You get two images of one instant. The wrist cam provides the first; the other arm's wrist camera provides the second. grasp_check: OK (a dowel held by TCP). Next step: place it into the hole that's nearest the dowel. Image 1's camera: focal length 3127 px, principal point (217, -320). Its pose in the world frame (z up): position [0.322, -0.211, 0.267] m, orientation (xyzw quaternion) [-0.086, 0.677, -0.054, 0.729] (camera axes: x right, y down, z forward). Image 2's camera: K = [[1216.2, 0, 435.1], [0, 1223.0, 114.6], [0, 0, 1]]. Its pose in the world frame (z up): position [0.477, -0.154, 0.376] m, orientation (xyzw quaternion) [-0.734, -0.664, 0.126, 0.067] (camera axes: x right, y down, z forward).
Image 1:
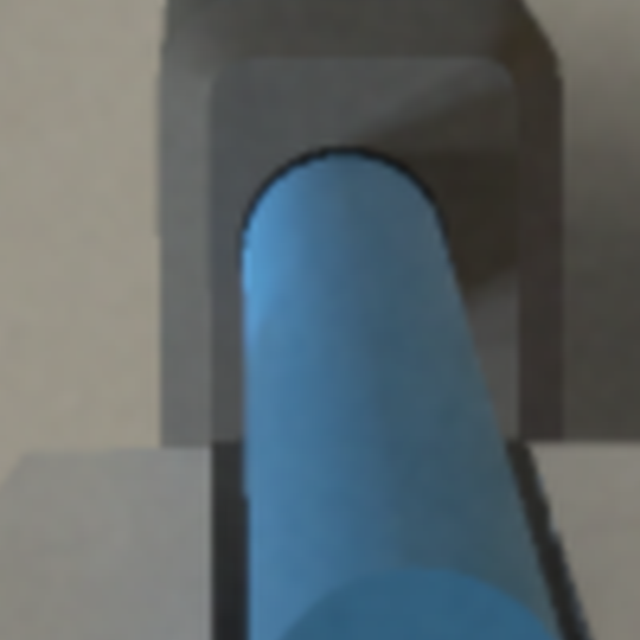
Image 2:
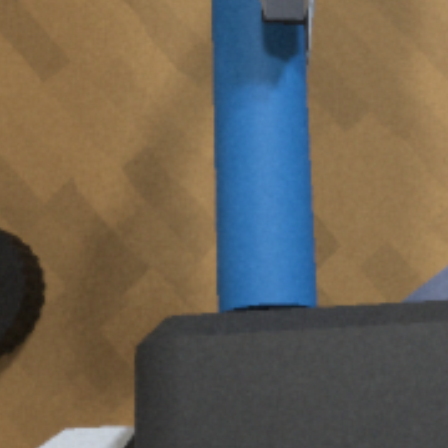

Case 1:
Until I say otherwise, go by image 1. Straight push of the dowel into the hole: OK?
Yes. It's lined up and straight, so slide it straight in.
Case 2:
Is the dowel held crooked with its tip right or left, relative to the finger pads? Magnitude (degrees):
0.4 degrees right
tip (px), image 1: (344, 255)
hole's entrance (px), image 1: (344, 250)
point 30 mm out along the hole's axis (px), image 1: (379, 445)
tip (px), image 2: (267, 314)
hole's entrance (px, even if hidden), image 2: (267, 324)
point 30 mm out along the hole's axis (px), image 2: (258, 22)
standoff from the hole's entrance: 1 mm
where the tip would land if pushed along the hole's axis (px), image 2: (268, 324)
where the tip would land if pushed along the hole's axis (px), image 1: (343, 251)
